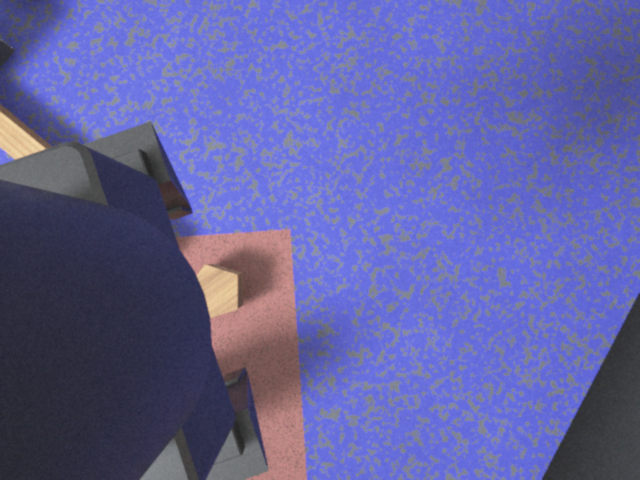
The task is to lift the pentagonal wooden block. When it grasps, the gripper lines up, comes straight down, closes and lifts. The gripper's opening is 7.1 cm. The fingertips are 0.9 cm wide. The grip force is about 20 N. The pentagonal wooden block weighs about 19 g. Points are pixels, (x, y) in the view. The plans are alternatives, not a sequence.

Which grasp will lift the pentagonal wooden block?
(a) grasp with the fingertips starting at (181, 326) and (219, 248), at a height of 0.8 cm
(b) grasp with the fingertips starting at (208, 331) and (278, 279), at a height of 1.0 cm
(a)

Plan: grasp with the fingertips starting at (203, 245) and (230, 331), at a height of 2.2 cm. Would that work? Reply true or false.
true

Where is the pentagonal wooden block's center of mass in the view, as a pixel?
(217, 290)

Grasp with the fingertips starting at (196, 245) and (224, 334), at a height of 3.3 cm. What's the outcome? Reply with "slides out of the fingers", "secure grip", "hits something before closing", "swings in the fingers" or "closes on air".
closes on air

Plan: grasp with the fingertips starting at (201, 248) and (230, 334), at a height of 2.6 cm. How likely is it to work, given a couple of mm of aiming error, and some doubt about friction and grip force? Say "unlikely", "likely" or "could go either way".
could go either way
